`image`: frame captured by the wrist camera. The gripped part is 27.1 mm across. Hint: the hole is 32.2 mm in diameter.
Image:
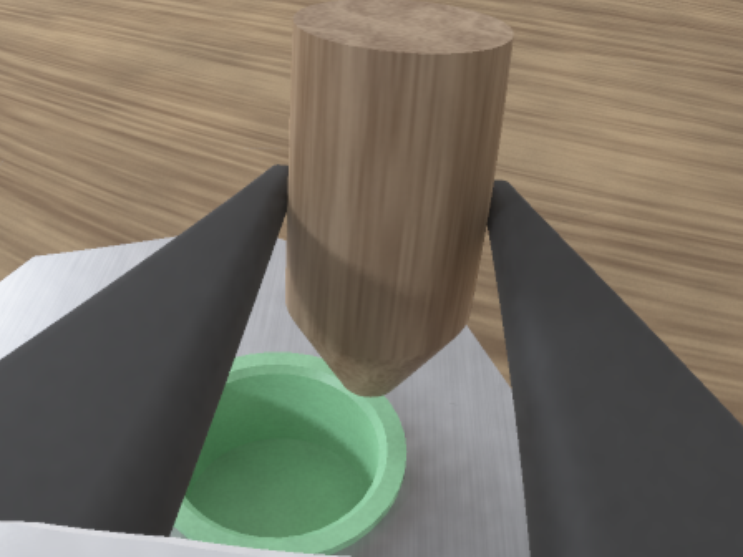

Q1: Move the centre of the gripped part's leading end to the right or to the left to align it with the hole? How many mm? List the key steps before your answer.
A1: Tip at (369, 377), hole at (274, 445)
Gap along the axis ≈ 5.8 mm
Pushed straight in, it lands at (367, 399)
Its miss has a component of 91.5 px to the right
Scale that way ≈ 6.36 px/mm
Offset = 91.5 / 6.36 = 14.4 mm
So: left, 14.4 mm
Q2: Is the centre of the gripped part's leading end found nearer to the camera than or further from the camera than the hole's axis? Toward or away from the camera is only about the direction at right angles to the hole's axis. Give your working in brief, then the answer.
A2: Tip at (369, 377), hole at (274, 445)
Gap along the axis ≈ 5.8 mm
Pushed straight in, it lands at (367, 399)
Its miss has a component of 46.6 px further from the camera
Scale that way ≈ 4.9 px/mm
Offset = 46.6 / 4.9 = 9.5 mm
So: further
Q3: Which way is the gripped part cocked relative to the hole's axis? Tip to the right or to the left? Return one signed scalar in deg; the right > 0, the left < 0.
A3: -2
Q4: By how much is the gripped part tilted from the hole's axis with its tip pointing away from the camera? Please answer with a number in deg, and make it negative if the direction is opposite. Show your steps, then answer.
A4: Tip at (369, 377)
50 mm back along its center line: (399, 76)
If it were straight, that would be at (388, 95)
The difference has a component of 21.8 px further from the camera
At about 3.69 px/mm, that's 21.8 / 3.69 = 5.9 mm
Its top leans asin(5.9 / 50) = 7° that way, so its tip points nearer to the camera
So: -7
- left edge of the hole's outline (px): (171, 438)
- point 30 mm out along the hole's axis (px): (266, 311)
